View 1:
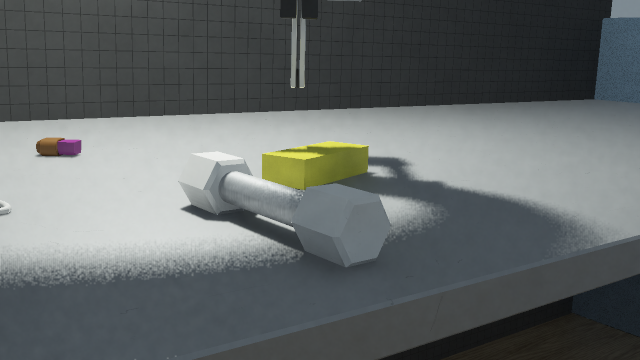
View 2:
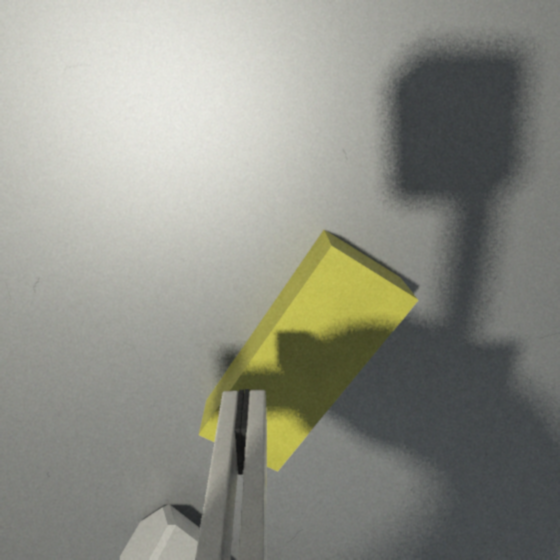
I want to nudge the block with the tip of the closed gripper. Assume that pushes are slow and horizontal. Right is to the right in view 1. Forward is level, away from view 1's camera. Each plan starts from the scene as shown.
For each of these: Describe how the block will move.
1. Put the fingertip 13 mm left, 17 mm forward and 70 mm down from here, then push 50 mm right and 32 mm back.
It slides, and turns clockwise by about 30° (seen from above).
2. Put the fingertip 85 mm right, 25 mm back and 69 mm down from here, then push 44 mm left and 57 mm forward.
It slides, and turns counterclockwise by about 30° (seen from above).
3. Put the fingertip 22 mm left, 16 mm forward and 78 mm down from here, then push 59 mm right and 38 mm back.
It slides, and turns clockwise by about 30° (seen from above).
